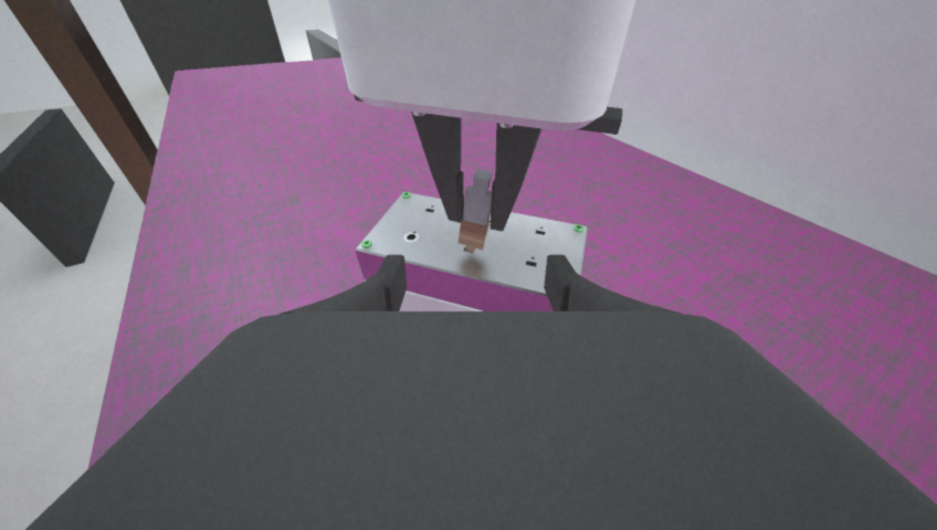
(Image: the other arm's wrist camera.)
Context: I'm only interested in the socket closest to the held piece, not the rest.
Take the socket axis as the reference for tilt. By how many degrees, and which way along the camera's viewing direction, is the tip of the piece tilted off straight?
2° away from the camera

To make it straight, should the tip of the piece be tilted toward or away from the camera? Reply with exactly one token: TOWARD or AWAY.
TOWARD

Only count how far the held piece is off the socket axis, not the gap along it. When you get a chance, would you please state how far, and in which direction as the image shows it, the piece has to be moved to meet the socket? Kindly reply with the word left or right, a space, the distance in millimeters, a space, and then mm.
left 1.2 mm

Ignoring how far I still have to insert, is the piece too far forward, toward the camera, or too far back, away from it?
It's too far forward.

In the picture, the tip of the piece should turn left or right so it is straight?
right

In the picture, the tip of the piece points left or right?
left
